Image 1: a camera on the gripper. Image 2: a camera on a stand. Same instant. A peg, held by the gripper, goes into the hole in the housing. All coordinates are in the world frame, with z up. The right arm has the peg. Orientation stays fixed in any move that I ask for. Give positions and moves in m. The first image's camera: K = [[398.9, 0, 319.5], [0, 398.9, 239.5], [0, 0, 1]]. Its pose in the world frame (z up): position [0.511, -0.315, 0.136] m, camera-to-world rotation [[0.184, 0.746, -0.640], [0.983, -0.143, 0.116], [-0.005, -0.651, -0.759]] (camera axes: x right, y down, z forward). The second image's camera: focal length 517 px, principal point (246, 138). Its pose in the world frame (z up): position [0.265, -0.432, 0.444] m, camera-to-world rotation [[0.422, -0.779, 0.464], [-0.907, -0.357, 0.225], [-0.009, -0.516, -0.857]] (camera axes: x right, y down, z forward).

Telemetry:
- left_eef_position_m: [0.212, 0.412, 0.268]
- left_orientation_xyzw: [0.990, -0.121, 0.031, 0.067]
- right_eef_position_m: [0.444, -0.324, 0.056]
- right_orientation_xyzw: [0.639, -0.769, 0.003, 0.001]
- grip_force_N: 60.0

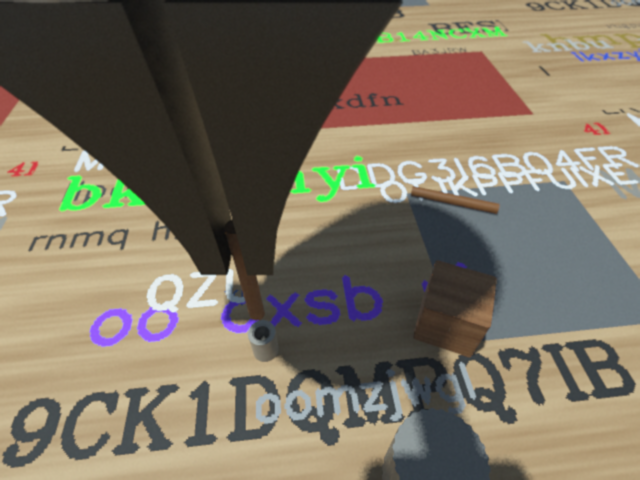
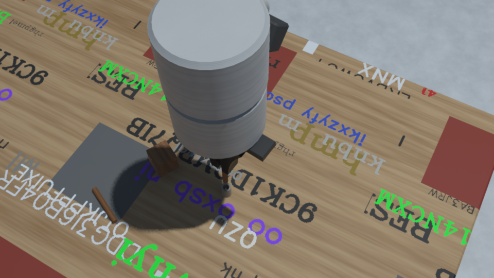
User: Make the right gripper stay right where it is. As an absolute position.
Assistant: [0.444, -0.324, 0.056]
